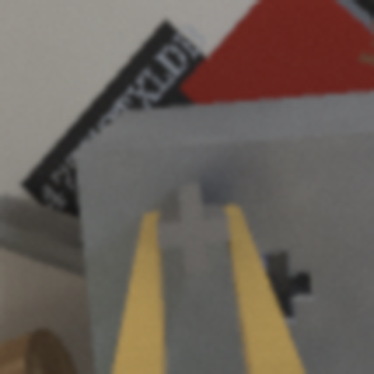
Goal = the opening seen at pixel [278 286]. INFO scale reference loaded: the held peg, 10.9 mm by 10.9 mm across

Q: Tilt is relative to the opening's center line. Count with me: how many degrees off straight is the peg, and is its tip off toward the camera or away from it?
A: 14 degrees, away from the camera.

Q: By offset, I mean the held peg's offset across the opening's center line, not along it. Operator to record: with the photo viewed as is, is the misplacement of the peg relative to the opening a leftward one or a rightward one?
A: Leftward

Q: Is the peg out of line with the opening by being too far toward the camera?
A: Yes

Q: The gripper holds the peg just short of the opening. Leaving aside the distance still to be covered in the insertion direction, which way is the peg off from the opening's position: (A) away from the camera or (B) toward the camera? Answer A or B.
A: B

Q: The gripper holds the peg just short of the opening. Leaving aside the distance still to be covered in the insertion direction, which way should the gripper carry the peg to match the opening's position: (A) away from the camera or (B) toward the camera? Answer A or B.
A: A

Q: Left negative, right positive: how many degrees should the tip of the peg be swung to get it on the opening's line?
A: 5°

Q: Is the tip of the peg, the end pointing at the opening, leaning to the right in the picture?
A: No
